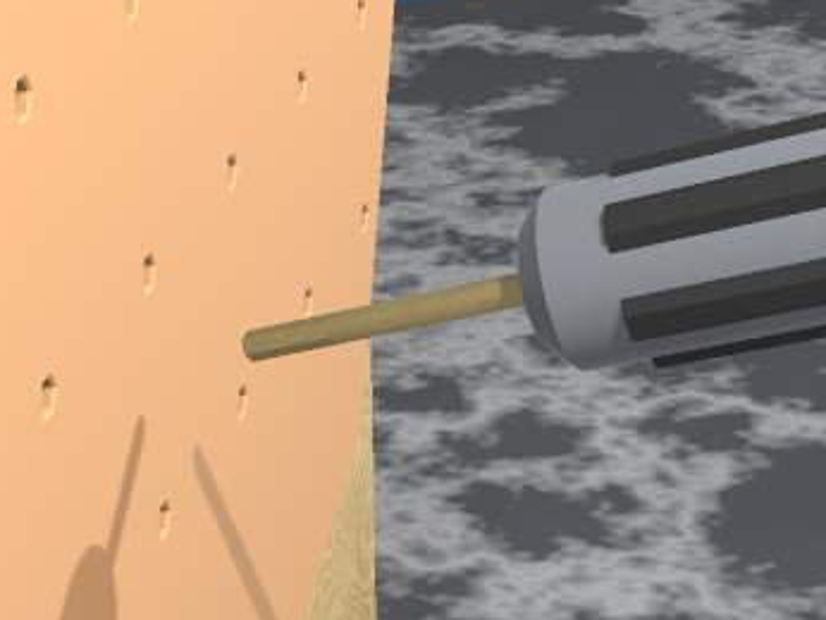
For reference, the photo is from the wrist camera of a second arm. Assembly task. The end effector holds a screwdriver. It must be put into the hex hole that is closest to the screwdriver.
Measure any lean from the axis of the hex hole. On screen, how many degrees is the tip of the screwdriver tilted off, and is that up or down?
15°, down

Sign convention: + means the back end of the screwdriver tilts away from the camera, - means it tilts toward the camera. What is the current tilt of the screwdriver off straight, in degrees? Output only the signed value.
-7

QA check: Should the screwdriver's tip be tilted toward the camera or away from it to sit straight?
The tip should be tilted 7° toward the camera.

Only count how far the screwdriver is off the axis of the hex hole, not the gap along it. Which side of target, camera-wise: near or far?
Far.

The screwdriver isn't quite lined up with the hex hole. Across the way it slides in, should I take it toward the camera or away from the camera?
toward

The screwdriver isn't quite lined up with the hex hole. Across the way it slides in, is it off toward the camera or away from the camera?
away

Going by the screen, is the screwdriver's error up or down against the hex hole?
The error is down on the screen.

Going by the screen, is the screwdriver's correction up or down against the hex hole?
The correction is up on the screen.
